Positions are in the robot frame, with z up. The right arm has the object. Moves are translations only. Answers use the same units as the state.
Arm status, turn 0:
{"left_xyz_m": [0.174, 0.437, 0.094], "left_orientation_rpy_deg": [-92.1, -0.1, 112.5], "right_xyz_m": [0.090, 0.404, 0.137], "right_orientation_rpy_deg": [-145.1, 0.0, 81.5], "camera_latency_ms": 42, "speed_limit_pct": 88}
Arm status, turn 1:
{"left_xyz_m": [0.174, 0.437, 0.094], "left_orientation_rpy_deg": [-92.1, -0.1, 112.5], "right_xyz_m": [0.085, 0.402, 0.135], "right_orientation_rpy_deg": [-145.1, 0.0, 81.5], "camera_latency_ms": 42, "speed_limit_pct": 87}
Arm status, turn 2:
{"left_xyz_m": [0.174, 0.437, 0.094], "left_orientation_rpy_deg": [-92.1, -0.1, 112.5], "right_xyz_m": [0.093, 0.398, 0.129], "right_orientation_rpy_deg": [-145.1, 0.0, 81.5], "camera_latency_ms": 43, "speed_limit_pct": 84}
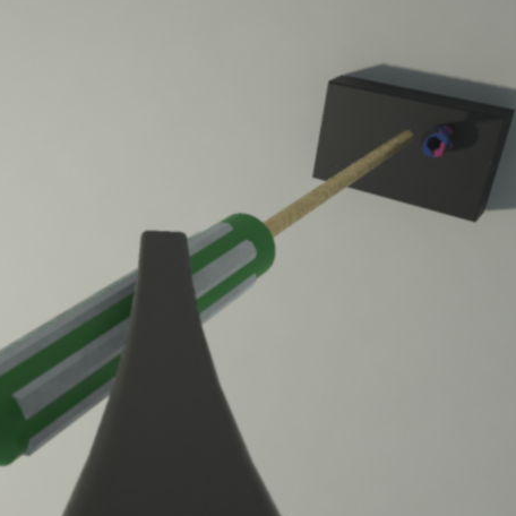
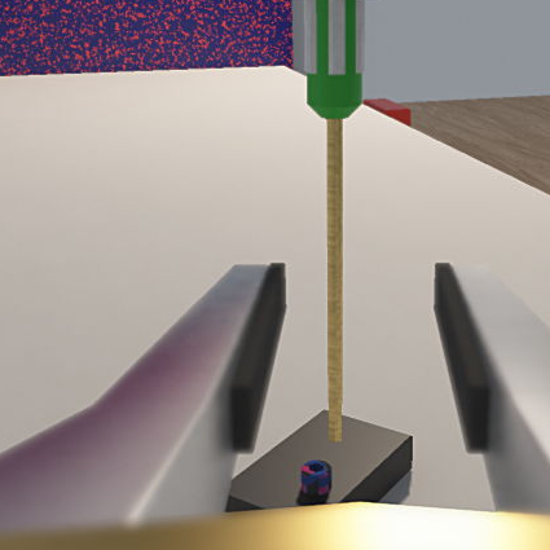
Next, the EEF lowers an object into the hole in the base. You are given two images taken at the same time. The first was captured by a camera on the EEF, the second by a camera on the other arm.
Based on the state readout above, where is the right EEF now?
[0.093, 0.398, 0.129]
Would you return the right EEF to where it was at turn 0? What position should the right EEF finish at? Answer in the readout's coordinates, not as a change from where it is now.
[0.090, 0.404, 0.137]
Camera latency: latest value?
43 ms
